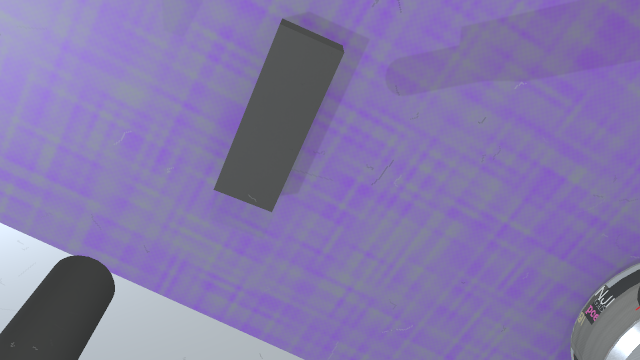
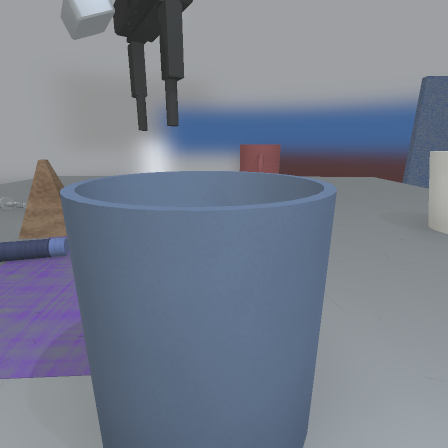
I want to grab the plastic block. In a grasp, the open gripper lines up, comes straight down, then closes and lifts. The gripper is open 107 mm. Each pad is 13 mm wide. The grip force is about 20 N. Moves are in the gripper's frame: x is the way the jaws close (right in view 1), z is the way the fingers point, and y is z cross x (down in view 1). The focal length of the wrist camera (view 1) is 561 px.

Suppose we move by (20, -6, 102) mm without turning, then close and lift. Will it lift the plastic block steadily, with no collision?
No.
